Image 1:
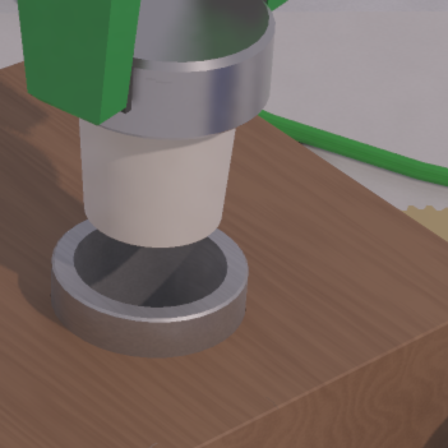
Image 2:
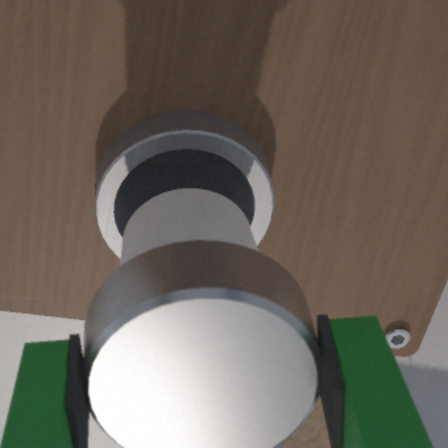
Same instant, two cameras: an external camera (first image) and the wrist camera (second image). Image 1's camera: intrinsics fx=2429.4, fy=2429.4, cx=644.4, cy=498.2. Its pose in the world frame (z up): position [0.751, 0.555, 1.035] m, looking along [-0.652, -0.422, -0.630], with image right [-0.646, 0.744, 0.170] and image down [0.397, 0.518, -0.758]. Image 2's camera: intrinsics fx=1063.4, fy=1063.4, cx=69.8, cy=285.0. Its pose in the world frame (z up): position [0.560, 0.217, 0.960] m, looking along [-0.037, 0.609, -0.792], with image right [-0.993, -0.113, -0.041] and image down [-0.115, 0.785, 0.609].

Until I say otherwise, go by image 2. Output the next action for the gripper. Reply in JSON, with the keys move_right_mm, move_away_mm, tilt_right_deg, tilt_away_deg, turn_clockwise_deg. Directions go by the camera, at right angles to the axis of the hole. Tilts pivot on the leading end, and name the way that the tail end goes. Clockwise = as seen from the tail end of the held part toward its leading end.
{"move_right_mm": -0.1, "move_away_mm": 0.1, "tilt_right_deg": -1, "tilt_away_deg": 1, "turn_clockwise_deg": 0}
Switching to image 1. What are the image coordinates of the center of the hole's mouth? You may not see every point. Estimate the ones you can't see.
[151, 262]
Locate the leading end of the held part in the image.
[153, 209]
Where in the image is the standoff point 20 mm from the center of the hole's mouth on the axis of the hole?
[156, 155]
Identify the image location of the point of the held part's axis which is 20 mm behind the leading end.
[158, 97]
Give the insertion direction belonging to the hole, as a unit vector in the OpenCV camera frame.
[-0.17, 0.76, 0.63]
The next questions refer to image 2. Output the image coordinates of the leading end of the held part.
[187, 243]
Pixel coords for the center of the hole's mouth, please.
[184, 210]
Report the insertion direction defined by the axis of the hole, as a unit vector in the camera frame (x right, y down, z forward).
[0.04, -0.61, 0.79]
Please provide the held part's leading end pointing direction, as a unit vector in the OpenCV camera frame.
[0.03, -0.60, 0.80]
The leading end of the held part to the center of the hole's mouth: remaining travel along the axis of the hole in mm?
9.9 mm
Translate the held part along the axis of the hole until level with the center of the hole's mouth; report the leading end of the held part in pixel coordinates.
[184, 209]
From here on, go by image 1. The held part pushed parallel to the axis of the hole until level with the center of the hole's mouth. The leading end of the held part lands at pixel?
[150, 262]
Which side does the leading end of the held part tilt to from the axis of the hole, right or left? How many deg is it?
0°
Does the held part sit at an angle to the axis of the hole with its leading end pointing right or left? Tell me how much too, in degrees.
0°
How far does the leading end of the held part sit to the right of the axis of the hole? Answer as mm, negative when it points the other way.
0.0
